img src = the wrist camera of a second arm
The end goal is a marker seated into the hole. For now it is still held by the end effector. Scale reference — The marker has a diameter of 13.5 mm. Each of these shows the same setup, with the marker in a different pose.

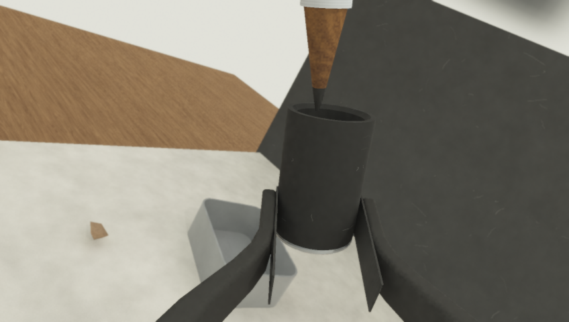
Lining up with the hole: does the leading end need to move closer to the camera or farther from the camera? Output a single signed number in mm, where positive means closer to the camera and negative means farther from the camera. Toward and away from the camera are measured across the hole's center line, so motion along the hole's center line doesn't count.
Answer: -2.6
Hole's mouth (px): (331, 111)

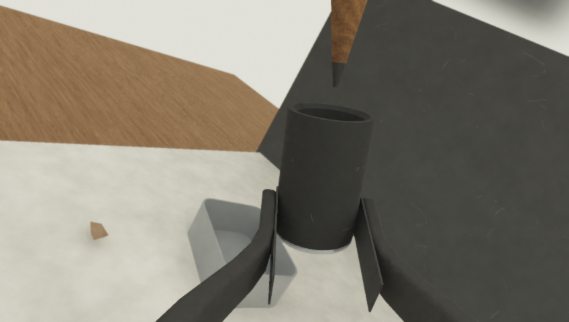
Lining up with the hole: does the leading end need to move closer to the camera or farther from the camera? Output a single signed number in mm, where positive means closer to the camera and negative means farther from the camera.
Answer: 0.0
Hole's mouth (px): (331, 111)

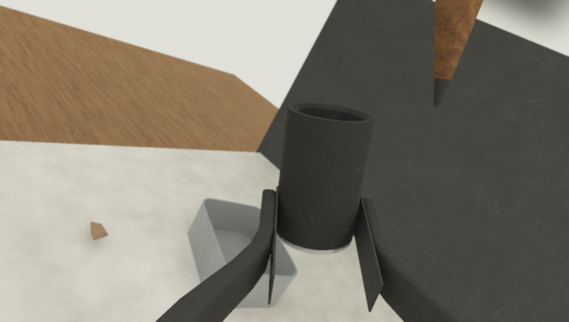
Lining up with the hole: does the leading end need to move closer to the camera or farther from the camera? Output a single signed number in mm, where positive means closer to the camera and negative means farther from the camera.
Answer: -8.5
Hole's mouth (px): (331, 111)

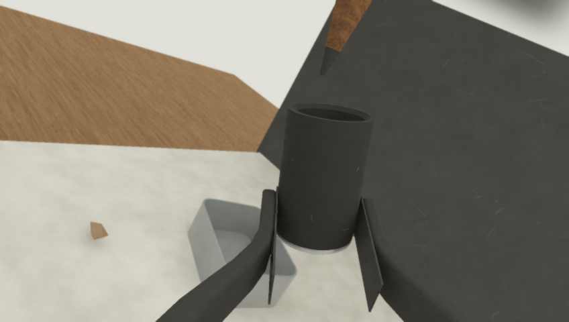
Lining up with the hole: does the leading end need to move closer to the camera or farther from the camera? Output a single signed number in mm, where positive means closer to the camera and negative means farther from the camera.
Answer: -11.0
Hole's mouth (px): (331, 111)

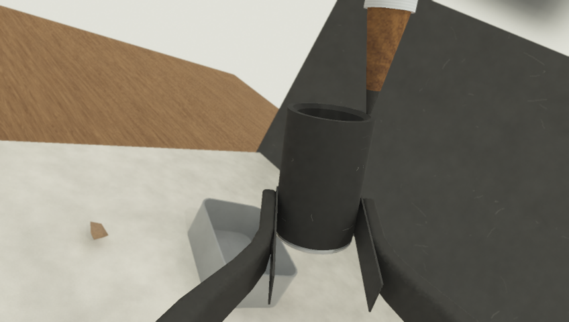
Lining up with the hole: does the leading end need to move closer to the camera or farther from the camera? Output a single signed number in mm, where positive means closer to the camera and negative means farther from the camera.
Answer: -1.0
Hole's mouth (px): (331, 111)

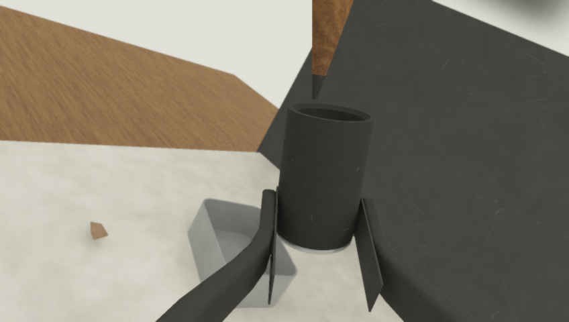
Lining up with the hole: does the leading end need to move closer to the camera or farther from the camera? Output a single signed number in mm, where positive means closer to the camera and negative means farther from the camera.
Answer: -3.6
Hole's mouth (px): (331, 111)

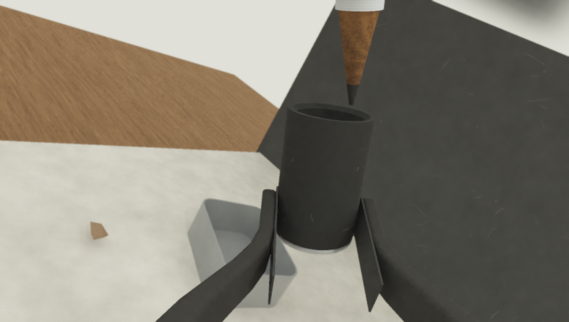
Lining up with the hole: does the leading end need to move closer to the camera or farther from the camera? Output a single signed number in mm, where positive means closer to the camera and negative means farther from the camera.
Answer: +7.8
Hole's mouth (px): (331, 111)

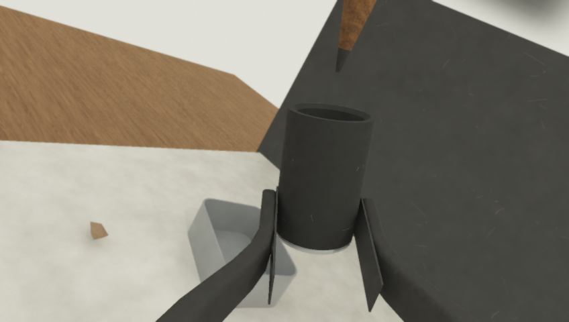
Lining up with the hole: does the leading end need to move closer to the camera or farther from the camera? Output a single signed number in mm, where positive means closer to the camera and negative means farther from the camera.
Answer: +6.2
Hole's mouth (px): (331, 111)
